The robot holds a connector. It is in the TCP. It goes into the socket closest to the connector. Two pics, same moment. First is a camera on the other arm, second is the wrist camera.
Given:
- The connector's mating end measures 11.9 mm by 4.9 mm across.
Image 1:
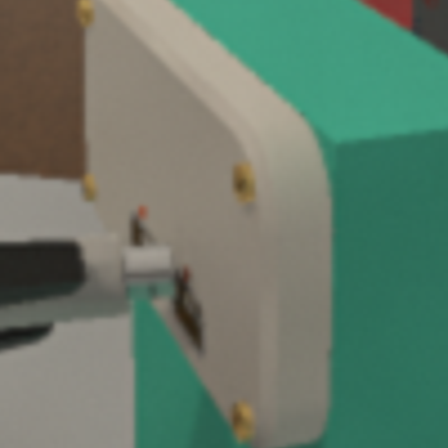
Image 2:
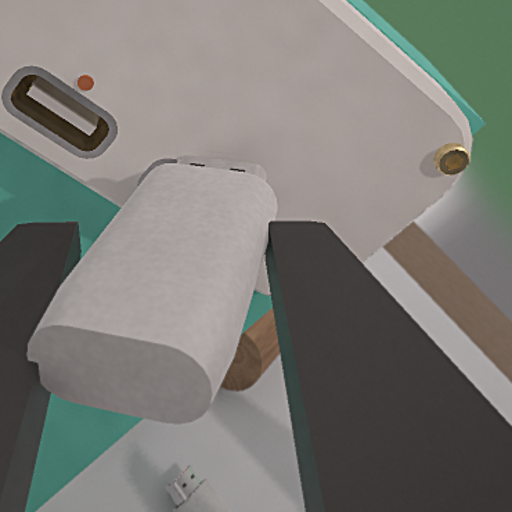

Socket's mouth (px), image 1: [187, 313]
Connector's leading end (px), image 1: [174, 270]
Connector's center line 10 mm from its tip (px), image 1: [97, 277]
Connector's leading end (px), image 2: [221, 175]
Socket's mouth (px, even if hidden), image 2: [189, 198]
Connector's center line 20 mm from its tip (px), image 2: [178, 257]
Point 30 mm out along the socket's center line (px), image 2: [189, 376]
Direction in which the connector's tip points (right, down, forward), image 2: [0.24, -0.38, 0.89]
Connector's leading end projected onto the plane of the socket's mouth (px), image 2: [220, 168]
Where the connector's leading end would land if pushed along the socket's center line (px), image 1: [188, 268]
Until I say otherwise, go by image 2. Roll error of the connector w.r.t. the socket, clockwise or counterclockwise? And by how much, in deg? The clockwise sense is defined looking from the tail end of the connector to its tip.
39° counterclockwise
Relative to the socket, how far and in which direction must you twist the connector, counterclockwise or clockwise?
Twist it 39° clockwise.
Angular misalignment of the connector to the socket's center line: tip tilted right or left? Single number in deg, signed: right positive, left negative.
15
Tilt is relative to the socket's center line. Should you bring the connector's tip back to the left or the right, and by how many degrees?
The left, 15°
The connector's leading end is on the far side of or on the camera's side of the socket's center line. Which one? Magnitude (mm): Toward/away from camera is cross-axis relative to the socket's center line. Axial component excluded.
5 mm to the camera's side
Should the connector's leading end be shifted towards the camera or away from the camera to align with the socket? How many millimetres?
5 mm away
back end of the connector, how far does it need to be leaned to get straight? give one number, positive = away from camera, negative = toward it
+7°
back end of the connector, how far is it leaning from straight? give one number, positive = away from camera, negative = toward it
-7°
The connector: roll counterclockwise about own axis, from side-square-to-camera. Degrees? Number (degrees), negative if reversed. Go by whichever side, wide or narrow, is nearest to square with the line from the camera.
23
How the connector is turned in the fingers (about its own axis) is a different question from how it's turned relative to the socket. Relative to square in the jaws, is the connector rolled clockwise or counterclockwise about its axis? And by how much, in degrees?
1° clockwise
